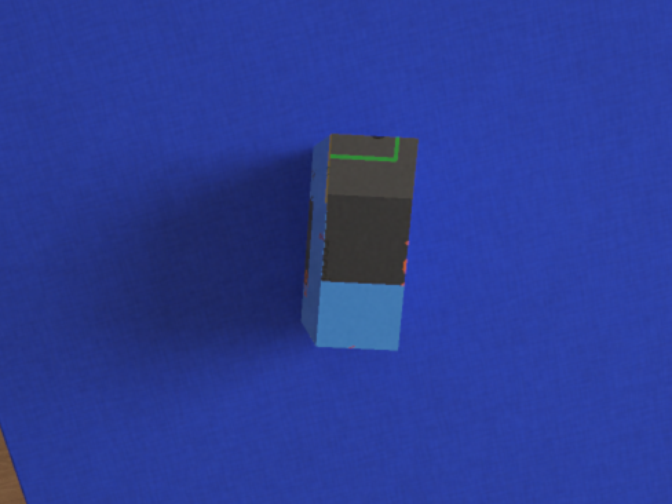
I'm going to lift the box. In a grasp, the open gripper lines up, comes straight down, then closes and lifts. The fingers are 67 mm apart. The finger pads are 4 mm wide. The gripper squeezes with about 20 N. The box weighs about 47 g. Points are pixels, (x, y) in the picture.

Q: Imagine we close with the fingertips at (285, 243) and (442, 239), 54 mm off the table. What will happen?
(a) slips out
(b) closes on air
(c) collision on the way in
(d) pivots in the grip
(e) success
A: e
